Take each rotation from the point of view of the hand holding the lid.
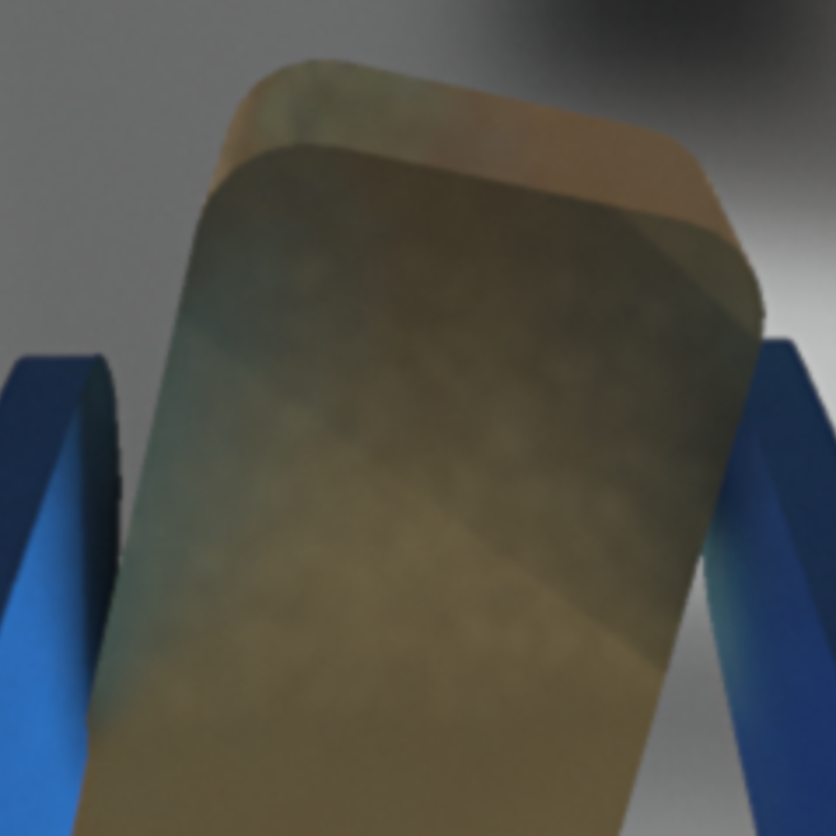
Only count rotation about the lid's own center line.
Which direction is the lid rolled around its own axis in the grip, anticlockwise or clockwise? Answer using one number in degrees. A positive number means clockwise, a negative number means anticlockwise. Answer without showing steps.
13
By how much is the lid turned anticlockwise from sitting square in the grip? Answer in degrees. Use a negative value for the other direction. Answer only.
-13
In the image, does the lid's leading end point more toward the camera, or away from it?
away
